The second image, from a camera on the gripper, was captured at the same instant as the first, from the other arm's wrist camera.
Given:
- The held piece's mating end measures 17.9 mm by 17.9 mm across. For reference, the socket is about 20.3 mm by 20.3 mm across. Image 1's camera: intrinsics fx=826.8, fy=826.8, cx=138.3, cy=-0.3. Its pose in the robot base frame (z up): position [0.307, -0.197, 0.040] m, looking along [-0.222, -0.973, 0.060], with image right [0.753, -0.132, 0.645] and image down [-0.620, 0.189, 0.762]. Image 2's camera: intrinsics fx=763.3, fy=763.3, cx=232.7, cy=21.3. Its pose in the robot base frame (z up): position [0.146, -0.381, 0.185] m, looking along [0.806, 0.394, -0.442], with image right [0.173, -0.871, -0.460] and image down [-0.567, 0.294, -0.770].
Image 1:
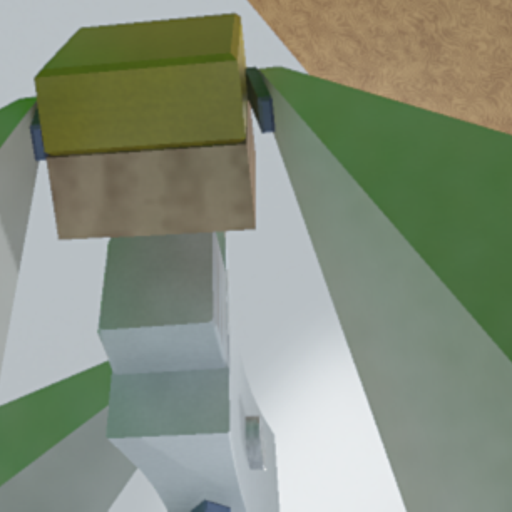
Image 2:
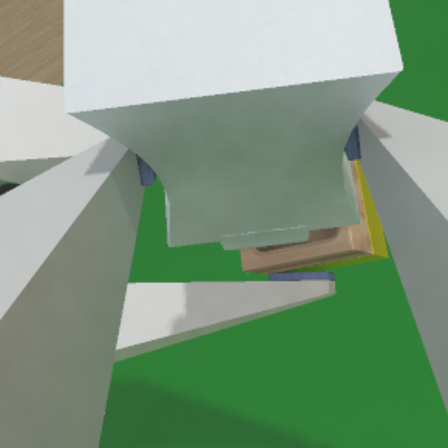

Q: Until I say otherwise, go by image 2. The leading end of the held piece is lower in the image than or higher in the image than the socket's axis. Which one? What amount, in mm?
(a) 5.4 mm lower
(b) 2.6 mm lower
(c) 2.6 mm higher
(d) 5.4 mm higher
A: b
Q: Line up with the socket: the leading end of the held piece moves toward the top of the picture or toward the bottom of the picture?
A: Up
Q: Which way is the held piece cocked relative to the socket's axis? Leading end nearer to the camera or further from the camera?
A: Further
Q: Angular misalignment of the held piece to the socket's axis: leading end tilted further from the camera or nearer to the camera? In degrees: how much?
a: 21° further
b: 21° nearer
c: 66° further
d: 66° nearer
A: a
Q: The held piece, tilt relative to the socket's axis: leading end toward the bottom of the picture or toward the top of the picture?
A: Down
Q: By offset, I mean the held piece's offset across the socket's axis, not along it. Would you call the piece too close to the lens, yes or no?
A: Yes
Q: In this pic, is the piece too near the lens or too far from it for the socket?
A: Too near
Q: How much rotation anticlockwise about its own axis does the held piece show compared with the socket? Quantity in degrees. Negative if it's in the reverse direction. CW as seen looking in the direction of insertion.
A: 0
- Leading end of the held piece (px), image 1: [157, 276]
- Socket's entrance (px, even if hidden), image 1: [165, 193]
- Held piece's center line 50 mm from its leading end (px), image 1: [211, 443]
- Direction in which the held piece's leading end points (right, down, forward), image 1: [-0.21, -0.81, -0.55]
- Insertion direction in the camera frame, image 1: [-0.12, -0.98, -0.17]
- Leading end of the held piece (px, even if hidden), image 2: [261, 203]
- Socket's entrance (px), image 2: [287, 199]
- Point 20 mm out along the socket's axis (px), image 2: [246, 185]
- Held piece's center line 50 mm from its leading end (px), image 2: [245, 120]
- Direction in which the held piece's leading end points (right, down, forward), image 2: [0.08, 0.46, 0.88]
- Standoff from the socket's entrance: 13.3 mm
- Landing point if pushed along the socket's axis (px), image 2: [288, 211]
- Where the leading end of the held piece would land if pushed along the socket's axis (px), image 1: [147, 195]
